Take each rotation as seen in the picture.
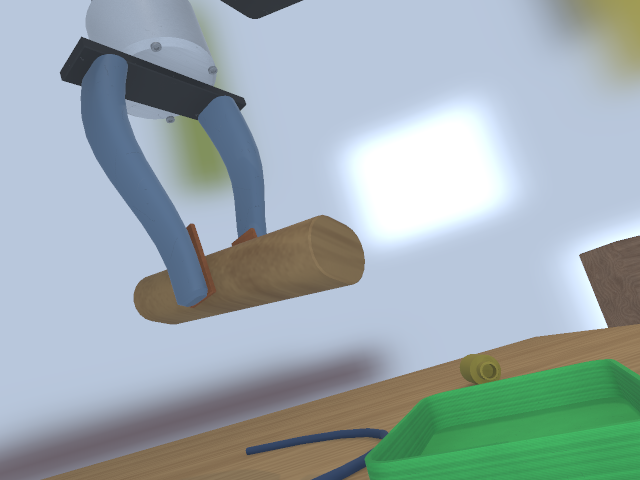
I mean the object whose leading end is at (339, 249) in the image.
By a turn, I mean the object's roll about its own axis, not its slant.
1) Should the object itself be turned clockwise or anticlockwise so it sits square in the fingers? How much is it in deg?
15° anticlockwise
